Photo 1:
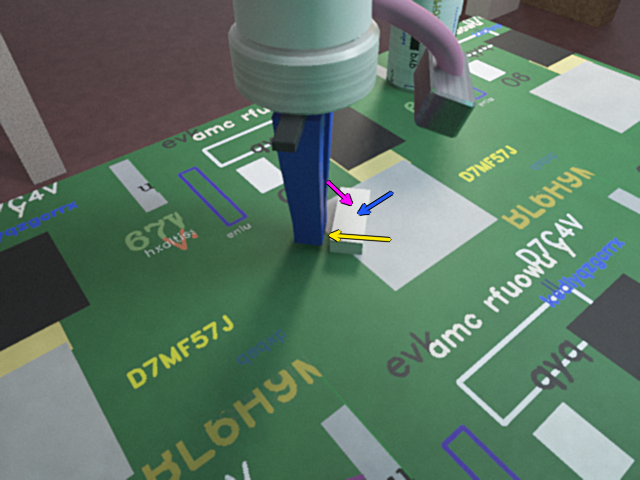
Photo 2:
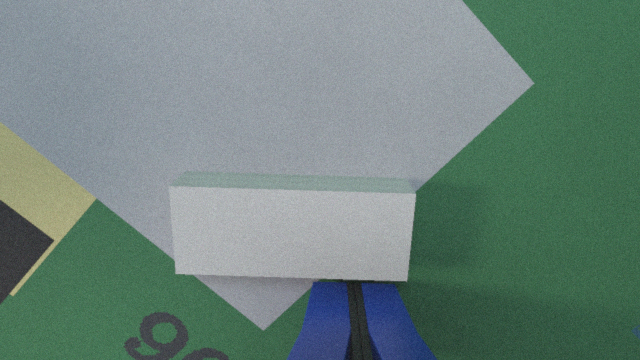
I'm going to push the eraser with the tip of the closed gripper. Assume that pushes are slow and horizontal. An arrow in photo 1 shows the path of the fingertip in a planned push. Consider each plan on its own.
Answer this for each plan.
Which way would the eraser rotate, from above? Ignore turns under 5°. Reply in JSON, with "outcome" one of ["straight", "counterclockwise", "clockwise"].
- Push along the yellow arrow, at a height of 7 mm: {"outcome": "clockwise"}
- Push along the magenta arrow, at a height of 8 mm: {"outcome": "clockwise"}
